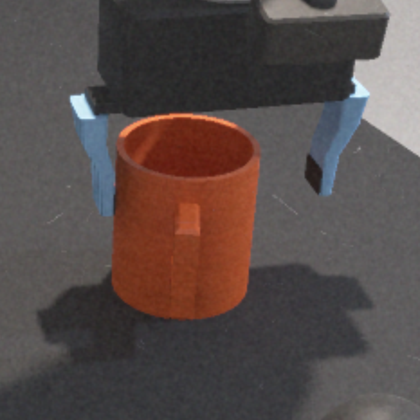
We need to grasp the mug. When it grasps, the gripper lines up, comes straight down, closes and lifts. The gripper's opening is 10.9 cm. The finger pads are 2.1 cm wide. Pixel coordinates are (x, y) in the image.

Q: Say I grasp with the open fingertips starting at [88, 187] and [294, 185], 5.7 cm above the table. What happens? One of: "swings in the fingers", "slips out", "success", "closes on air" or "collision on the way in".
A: success
